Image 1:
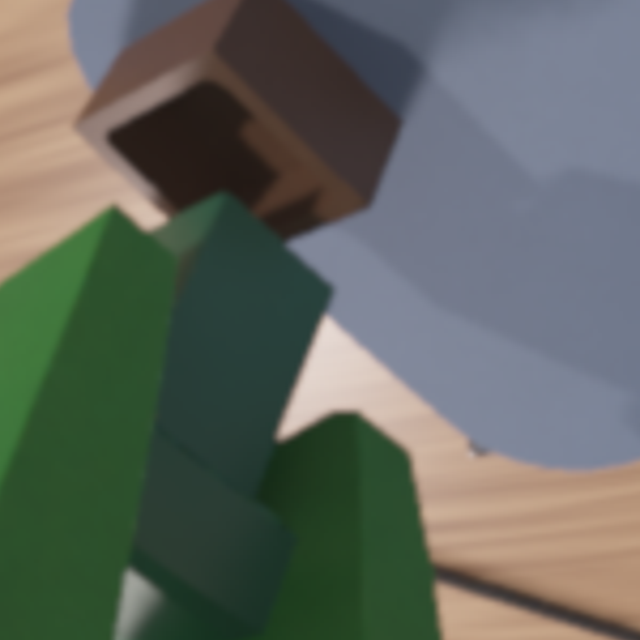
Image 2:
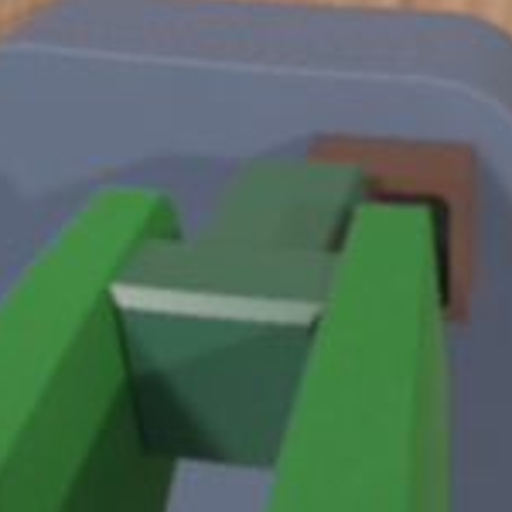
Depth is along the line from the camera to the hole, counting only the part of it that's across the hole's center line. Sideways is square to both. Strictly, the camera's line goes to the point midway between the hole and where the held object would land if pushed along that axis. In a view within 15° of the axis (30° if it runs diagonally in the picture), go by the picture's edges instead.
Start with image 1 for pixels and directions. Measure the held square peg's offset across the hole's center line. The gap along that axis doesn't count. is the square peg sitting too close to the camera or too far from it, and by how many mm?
too far from the camera, 6 mm
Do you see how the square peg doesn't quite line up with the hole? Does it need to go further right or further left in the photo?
It needs to go further left.
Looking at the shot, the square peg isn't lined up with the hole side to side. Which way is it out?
Right
